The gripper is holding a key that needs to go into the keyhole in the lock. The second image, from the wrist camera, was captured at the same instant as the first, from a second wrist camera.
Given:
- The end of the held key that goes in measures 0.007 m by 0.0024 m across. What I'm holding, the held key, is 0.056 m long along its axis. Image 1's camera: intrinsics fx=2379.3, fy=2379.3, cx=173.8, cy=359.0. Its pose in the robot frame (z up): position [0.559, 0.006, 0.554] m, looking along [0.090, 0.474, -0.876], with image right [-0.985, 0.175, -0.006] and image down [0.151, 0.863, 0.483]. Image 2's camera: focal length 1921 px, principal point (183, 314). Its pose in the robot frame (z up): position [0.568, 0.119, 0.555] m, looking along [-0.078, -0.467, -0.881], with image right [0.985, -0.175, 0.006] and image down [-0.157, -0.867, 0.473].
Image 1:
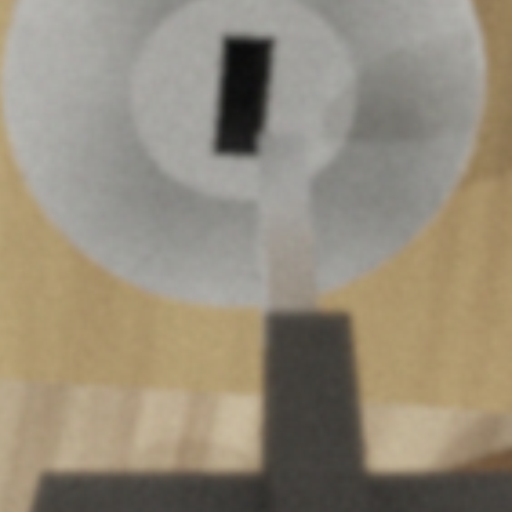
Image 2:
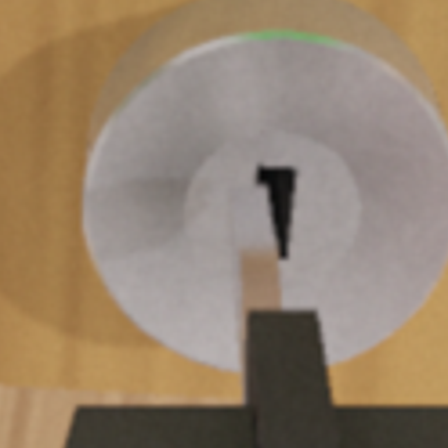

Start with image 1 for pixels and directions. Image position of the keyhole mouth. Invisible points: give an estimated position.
(243, 96)
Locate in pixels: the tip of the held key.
(280, 167)
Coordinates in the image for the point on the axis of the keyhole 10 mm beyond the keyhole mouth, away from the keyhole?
(247, 168)
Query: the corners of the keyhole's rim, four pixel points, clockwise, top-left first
(222, 32), (276, 36), (263, 158), (211, 155)
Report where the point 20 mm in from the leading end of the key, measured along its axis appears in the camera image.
(289, 337)
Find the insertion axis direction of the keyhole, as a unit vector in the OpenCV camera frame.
[0.01, -0.48, 0.88]
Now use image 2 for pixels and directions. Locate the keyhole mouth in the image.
(272, 213)
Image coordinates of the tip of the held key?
(246, 198)
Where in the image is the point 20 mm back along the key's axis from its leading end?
(261, 332)
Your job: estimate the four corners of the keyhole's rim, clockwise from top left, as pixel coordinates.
(256, 164), (298, 167), (287, 260), (247, 258)
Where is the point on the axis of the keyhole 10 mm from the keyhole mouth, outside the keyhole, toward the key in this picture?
(279, 275)
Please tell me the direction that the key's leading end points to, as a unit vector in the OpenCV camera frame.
[-0.02, -0.47, 0.88]
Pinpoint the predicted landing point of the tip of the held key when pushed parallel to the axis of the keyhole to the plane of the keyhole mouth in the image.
(245, 178)
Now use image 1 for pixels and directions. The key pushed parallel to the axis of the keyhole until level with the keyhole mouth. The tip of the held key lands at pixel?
(278, 142)
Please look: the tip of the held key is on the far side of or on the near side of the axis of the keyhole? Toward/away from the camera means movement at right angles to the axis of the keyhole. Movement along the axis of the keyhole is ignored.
far side
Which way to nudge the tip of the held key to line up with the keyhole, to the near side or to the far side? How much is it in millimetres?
3.0 mm to the near side
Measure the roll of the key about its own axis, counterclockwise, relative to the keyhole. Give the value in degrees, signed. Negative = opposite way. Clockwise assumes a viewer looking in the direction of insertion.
+4
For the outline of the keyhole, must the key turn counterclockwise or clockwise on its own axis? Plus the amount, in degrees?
4° clockwise
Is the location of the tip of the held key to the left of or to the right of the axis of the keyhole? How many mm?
1.8 mm right
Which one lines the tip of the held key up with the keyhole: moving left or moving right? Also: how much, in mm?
1.8 mm left
